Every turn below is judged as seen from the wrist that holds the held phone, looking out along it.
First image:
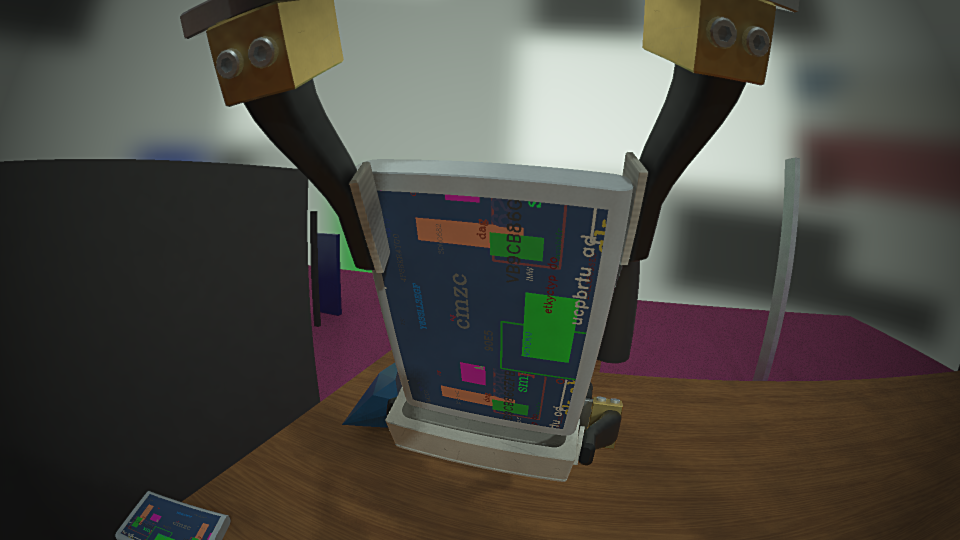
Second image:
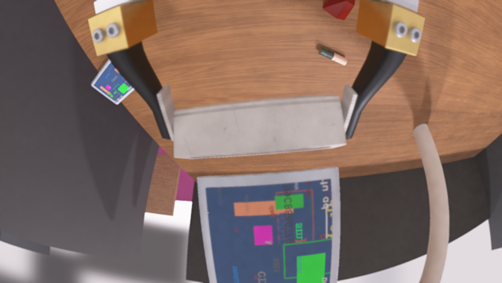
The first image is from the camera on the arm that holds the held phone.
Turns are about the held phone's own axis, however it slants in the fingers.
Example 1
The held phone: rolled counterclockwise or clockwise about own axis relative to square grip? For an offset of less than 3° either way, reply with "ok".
Clockwise
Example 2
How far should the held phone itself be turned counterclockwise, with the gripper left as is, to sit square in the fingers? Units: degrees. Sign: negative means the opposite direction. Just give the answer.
13
